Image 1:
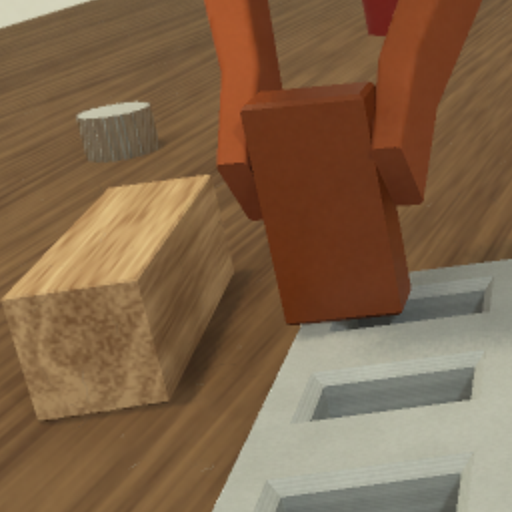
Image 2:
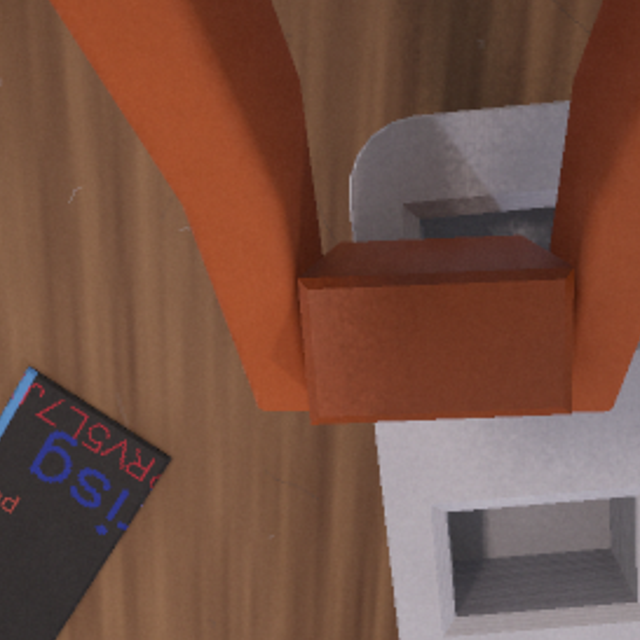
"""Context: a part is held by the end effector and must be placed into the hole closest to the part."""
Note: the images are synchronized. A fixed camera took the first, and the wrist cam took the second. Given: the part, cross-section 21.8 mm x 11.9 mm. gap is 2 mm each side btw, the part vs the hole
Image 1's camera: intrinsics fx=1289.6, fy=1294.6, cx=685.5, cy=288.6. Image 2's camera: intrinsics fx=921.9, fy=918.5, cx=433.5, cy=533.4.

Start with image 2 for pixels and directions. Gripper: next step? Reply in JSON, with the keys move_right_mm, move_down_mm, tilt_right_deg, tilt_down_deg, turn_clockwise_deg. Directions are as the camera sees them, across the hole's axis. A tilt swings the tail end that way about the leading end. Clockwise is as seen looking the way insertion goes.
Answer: {"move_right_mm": 12.0, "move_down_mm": -1.3, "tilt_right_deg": -1, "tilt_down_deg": -1, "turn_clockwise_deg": -3}
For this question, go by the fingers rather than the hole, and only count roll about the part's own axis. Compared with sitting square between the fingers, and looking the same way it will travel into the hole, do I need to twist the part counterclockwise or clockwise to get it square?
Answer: clockwise
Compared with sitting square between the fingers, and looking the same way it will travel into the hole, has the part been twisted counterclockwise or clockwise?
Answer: counterclockwise
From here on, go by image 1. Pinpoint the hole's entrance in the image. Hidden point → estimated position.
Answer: x=414, y=303
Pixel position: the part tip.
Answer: x=350, y=309
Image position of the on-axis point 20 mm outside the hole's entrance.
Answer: x=396, y=203
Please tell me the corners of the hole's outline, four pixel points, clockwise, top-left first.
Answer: x=352, y=297, x=483, y=280, x=479, y=309, x=340, y=327
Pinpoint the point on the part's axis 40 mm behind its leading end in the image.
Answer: x=310, y=105
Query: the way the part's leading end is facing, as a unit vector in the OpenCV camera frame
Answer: [0.09, 0.93, 0.37]
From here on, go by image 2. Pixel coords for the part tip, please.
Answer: x=432, y=288
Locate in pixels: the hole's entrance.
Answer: x=530, y=277
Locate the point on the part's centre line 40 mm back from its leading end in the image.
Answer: x=438, y=345
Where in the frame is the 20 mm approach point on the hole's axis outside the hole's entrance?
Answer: x=549, y=295
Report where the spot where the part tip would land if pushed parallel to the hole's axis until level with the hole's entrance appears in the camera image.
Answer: x=432, y=288
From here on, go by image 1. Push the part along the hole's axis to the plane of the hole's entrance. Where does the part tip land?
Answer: x=351, y=311
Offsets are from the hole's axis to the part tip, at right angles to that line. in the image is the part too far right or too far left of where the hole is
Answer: too far left
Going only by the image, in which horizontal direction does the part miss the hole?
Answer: Leftward
